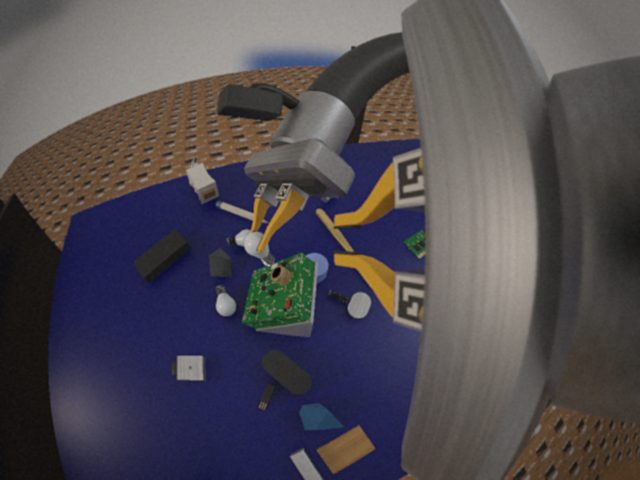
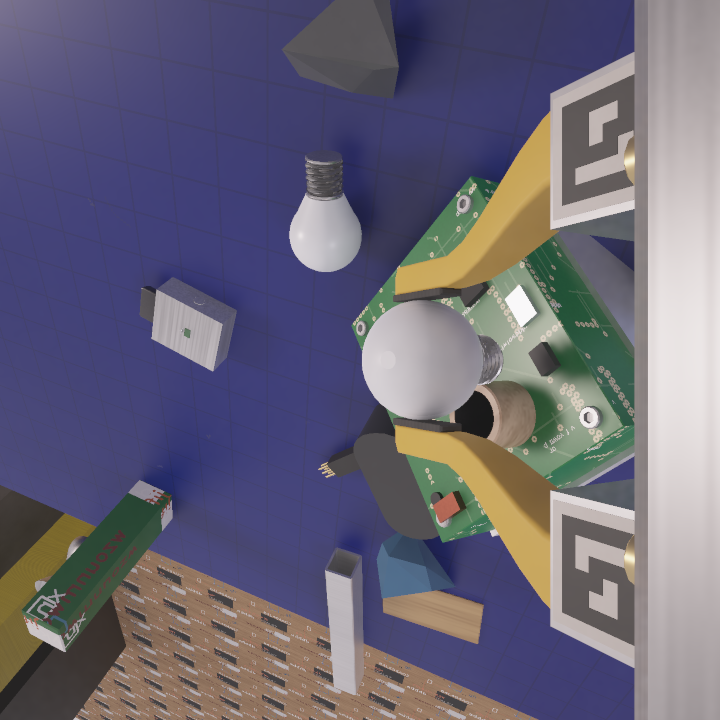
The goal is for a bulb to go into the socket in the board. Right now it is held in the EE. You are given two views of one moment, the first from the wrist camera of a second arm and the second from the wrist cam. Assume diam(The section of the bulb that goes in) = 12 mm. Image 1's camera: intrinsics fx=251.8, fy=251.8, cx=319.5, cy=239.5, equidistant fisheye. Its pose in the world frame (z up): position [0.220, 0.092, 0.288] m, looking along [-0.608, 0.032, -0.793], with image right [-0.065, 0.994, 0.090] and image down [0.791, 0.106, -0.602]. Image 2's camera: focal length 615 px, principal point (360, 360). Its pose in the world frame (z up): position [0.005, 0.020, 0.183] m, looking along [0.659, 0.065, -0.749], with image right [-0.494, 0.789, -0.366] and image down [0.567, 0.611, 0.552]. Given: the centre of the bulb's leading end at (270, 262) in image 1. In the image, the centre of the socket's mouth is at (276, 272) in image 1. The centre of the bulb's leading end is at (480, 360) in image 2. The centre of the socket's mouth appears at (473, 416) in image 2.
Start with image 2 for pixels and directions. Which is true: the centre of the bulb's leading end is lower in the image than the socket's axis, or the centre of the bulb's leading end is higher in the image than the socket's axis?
Higher

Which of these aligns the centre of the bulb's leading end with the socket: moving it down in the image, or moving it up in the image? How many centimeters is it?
1.35 cm down

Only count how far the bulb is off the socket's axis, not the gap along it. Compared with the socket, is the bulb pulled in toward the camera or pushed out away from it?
Pulled in

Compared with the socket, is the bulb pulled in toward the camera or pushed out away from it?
Pulled in

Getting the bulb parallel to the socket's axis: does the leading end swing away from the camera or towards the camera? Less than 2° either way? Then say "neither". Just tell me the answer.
Towards

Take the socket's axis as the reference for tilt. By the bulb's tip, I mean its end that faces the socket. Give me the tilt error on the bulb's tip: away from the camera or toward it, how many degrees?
Away from the camera, 16°

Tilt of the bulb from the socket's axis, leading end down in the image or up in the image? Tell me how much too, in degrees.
1° up
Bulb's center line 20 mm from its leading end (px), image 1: (259, 248)
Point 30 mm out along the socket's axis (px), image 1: (254, 258)
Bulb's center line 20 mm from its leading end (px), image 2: (437, 360)
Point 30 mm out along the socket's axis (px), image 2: (377, 424)
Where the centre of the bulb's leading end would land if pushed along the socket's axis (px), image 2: (492, 360)
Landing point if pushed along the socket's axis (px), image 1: (273, 264)

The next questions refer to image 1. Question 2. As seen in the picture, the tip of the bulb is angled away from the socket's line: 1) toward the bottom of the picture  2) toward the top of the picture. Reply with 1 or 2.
1
